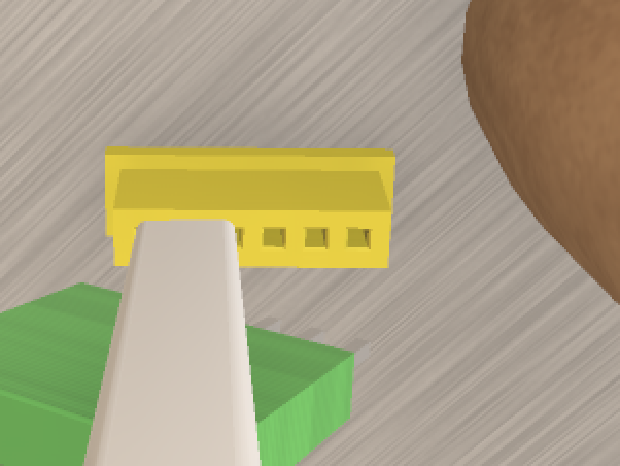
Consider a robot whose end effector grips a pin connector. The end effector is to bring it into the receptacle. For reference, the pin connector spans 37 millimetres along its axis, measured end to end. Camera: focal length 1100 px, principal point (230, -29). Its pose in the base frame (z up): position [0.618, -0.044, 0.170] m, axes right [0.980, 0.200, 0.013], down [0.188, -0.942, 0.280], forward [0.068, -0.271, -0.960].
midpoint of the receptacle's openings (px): (252, 239)
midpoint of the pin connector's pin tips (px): (252, 319)
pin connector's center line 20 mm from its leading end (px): (149, 376)
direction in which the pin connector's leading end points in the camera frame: [0.49, 0.02, 0.87]
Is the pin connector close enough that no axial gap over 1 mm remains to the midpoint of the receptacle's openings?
no
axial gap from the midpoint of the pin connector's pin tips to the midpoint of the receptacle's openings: 14 mm
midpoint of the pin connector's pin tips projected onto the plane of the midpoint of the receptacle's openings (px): (249, 249)
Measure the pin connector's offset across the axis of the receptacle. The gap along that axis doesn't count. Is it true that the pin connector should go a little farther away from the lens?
No
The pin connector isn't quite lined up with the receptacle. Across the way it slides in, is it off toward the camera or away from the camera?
away
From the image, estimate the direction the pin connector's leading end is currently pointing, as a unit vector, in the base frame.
[0.54, -0.15, -0.83]
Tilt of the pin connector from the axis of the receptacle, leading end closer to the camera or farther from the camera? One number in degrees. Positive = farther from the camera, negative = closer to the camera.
19
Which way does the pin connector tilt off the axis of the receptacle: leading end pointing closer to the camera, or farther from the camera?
farther
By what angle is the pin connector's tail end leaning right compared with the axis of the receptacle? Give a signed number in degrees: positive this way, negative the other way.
-29
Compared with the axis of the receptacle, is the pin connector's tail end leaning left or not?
yes
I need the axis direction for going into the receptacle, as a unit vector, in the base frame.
[0.00, 0.00, -1.00]
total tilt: 34°
